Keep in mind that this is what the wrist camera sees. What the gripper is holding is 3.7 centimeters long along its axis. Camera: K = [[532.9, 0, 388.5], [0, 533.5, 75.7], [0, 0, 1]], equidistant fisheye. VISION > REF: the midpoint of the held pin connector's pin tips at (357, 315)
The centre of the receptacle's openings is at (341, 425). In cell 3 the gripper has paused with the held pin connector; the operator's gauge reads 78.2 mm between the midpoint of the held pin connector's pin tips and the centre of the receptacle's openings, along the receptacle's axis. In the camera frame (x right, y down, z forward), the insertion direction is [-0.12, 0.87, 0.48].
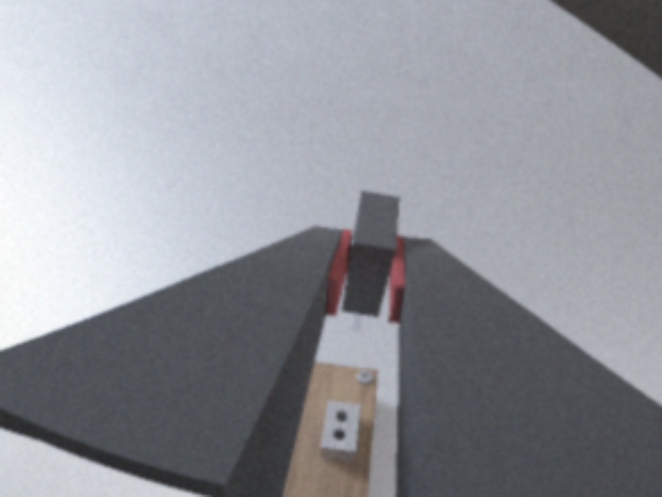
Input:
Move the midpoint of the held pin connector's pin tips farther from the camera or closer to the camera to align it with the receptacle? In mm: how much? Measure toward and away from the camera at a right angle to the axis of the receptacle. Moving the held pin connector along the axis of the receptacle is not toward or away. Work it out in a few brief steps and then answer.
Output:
Tip at (357, 315), receptacle at (341, 425)
Gap along the axis ≈ 78.2 mm
Pushed straight in, it lands at (340, 429)
Its miss has a component of 4.0 px closer to the camera
Scale that way ≈ 2.3 px/mm
Offset = 4.0 / 2.3 = 1.7 mm
=> farther, 1.7 mm

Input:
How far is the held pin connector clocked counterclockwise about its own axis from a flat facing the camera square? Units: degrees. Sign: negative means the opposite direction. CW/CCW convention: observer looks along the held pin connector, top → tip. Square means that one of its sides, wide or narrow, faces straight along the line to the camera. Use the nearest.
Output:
4

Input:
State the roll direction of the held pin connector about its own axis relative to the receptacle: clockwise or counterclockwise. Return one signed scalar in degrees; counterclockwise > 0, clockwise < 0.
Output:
0

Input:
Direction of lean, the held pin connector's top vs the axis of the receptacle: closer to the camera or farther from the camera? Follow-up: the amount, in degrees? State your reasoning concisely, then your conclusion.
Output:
If it were straight, the held pin connector would be seen about 36° from end-on
It's seen about 36° from end-on
Its top leans 36 - 36 = 0°
=> 0 degrees
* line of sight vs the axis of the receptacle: 24 degrees
